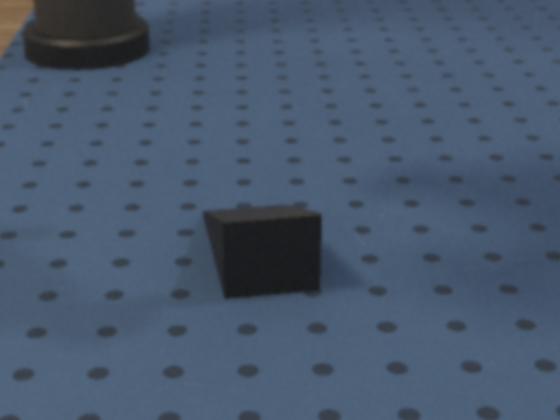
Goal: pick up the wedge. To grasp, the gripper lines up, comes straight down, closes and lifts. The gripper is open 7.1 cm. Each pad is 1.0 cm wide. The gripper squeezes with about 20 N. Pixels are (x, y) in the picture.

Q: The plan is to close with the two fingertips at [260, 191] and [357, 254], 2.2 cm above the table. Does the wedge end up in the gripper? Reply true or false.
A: false
